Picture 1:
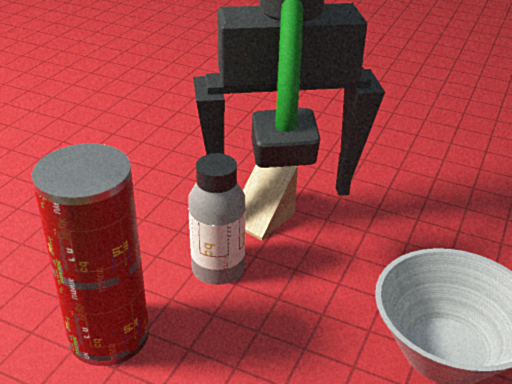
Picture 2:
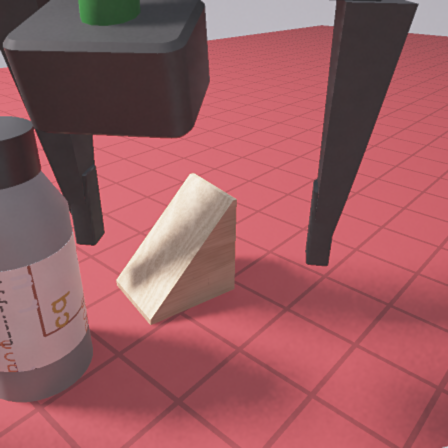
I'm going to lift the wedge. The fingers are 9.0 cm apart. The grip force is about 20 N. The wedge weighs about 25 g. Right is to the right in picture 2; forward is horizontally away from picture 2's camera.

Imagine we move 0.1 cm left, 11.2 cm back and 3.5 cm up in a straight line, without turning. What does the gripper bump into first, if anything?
The bottle
